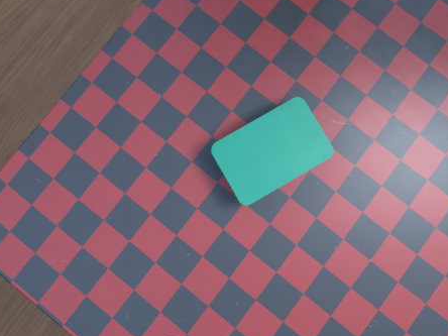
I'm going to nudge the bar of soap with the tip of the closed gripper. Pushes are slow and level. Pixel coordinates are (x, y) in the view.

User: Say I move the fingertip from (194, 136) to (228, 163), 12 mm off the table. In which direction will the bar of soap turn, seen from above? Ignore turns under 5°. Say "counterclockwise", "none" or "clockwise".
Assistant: counterclockwise
